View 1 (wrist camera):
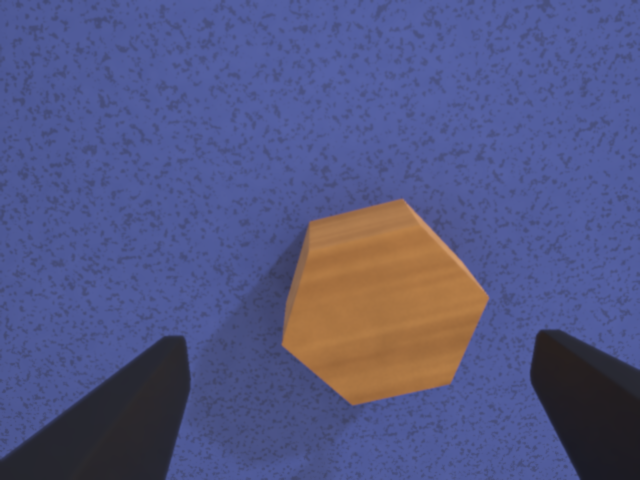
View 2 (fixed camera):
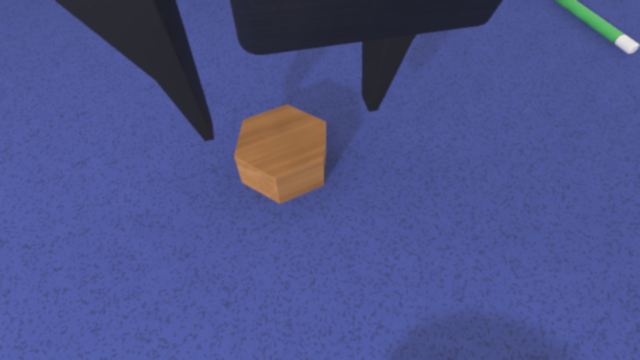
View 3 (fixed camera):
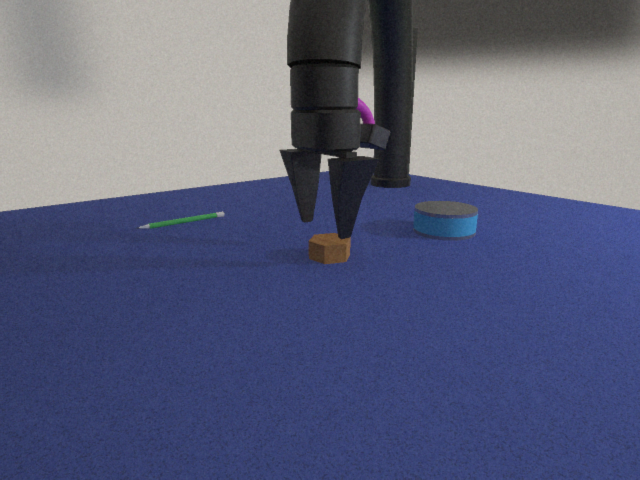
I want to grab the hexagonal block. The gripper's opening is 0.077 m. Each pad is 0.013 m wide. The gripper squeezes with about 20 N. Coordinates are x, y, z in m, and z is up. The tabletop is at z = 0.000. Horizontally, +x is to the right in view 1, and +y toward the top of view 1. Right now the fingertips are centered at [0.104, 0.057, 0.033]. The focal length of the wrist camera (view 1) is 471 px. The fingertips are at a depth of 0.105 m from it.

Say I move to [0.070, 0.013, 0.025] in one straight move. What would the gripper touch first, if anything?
Nothing
